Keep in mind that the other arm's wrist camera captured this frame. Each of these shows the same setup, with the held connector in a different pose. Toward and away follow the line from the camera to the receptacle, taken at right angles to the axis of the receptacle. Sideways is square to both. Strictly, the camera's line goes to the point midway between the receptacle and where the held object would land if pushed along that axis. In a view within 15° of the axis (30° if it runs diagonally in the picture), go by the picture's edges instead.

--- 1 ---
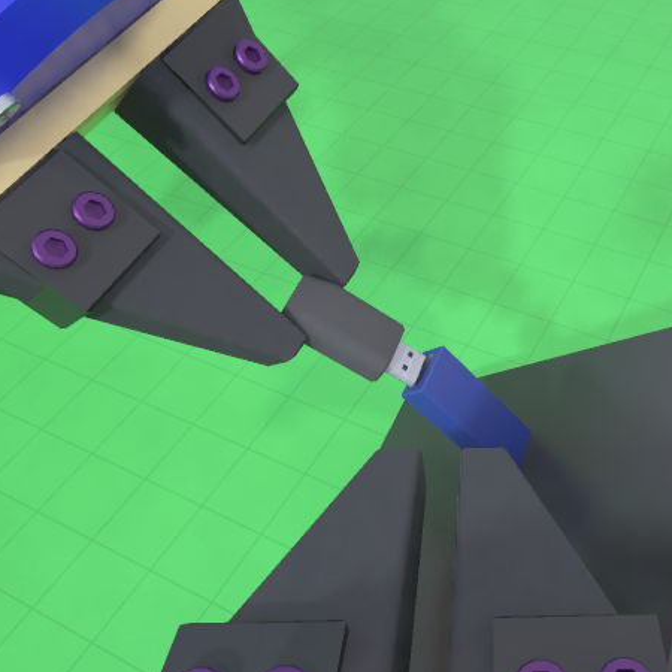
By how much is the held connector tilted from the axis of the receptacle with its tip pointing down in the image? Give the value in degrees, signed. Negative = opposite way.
-12

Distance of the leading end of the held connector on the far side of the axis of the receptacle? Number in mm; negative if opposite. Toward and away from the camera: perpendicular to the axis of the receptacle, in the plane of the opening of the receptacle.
-1.2

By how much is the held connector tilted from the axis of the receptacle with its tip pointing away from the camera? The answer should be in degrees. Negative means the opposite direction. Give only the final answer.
-12

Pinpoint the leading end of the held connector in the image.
(418, 371)

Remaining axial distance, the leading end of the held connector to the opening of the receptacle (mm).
0.8 mm

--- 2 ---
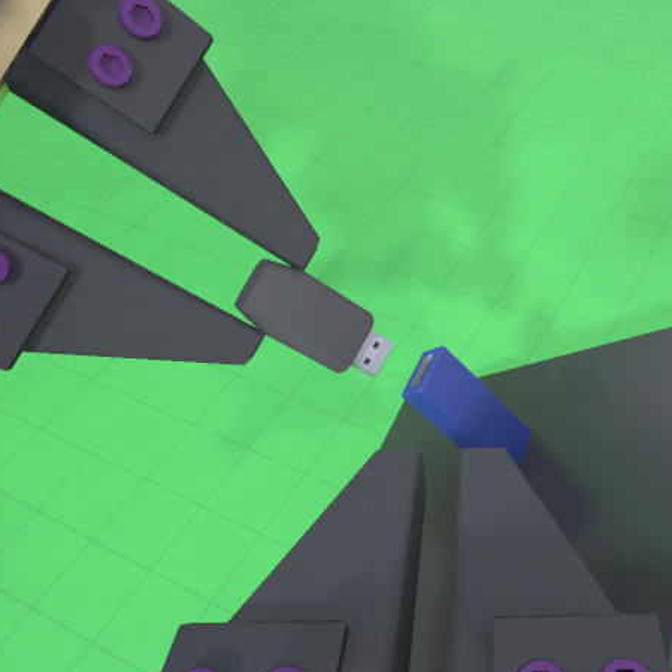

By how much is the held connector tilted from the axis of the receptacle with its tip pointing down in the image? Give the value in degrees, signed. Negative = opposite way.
-11

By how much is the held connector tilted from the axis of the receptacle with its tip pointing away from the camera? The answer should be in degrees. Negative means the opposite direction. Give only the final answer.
5

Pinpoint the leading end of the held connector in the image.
(382, 359)

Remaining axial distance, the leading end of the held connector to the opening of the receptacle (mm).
8.4 mm

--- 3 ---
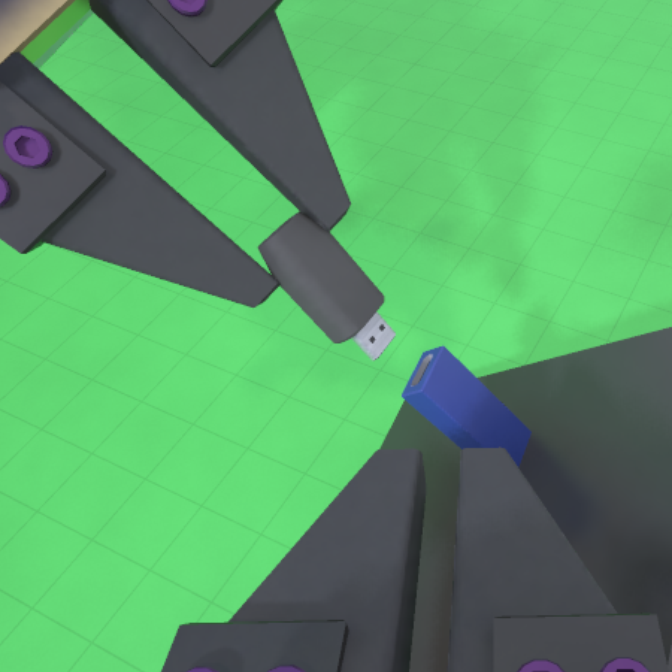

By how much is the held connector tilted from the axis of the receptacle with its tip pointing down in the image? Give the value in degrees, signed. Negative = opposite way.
6

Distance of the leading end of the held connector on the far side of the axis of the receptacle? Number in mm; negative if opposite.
-2.2

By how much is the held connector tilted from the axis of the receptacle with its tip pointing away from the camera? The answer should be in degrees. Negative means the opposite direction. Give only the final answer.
-5

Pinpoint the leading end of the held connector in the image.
(384, 347)

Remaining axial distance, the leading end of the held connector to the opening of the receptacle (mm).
10.3 mm

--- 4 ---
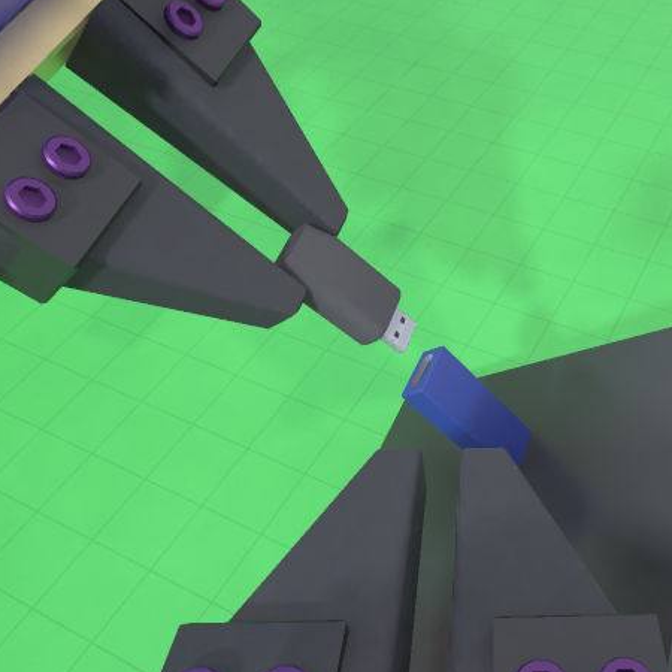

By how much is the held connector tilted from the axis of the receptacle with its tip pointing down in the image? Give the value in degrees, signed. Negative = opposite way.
-5

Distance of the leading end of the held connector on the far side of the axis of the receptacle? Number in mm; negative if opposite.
-0.4

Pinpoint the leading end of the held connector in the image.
(408, 338)

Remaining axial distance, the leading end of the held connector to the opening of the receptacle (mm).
7.2 mm

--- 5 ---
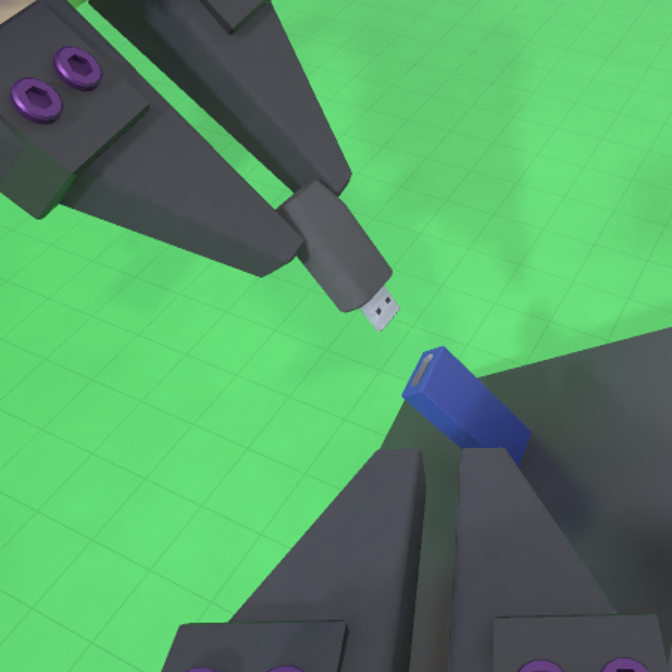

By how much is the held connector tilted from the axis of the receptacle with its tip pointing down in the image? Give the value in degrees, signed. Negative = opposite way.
9

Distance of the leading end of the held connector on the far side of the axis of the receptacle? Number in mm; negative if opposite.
2.2

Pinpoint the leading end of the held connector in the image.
(389, 319)

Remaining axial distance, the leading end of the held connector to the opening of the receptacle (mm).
12.0 mm

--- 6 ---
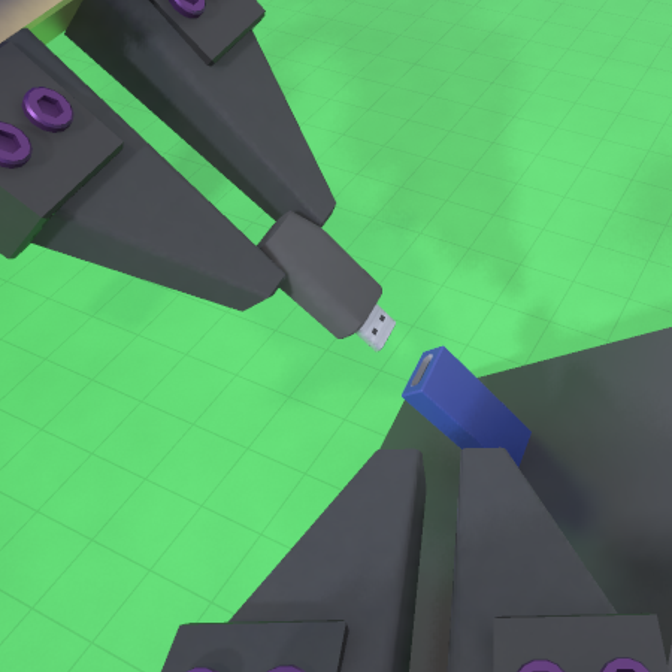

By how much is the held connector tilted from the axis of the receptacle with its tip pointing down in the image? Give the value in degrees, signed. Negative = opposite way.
0

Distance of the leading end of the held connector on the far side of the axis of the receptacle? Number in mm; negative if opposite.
0.0

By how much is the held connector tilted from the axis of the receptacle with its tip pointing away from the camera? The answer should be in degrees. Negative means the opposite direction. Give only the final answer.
0

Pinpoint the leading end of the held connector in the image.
(386, 337)

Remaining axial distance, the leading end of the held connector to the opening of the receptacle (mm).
10.6 mm

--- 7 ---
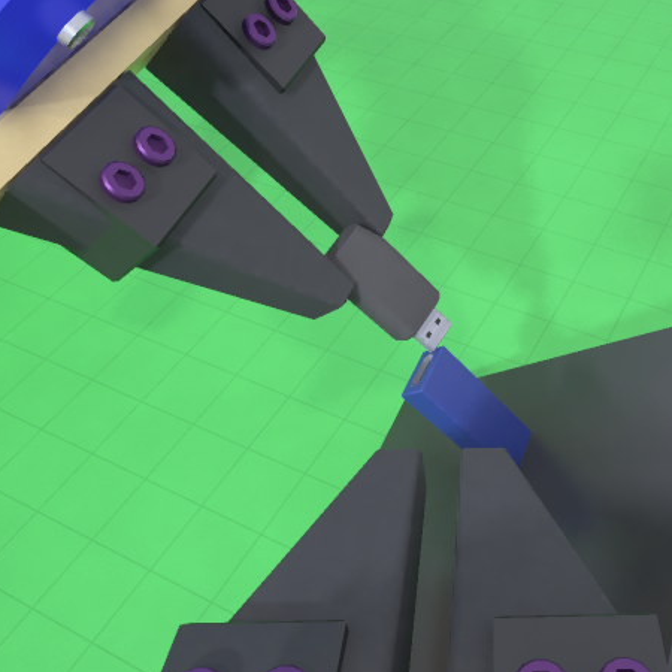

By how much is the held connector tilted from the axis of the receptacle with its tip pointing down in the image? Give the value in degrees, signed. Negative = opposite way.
-2

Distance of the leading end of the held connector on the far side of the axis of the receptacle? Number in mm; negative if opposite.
3.9

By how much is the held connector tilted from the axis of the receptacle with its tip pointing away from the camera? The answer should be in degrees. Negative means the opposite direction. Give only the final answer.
1

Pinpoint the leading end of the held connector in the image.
(440, 337)

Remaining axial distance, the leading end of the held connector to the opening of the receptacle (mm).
0.3 mm

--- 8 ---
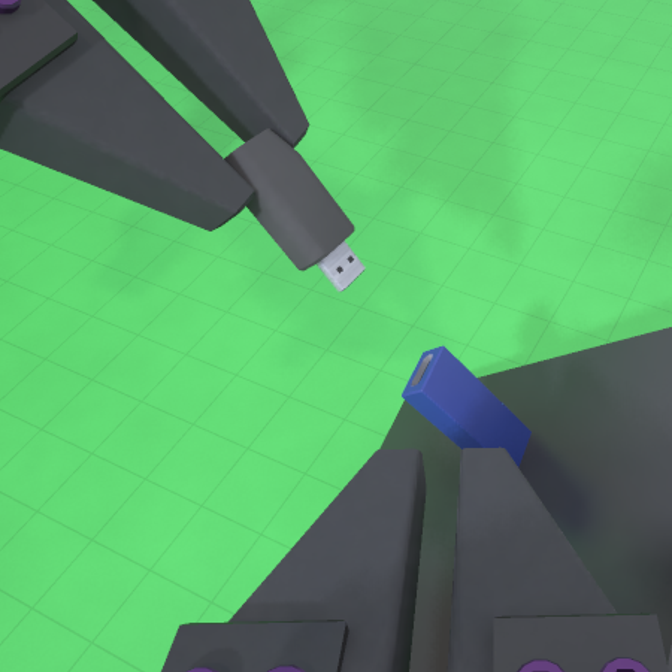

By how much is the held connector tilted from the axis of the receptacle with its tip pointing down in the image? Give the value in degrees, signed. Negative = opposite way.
8

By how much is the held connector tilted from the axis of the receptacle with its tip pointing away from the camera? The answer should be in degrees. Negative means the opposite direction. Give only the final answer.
-6

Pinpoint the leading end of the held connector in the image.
(352, 280)

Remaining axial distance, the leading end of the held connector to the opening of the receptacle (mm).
23.3 mm
